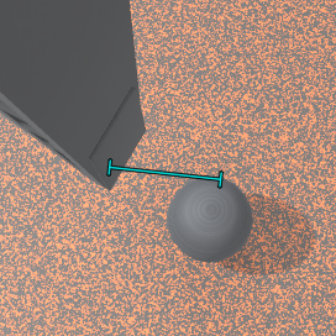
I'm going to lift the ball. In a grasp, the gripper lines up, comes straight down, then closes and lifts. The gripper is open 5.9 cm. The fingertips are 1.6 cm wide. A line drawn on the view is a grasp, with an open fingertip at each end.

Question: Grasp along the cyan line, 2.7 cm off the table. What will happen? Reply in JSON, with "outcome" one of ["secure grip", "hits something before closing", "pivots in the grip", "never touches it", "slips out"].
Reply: {"outcome": "hits something before closing"}
